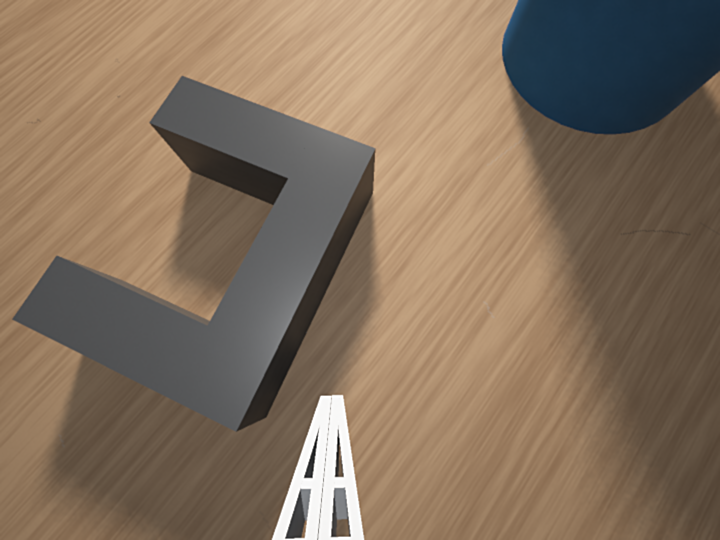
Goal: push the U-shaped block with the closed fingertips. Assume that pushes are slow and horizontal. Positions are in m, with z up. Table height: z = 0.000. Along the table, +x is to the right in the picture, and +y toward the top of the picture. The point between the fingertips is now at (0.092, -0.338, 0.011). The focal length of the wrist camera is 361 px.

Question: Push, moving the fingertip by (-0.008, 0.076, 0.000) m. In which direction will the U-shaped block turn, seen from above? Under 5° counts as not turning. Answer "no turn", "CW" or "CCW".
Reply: CCW
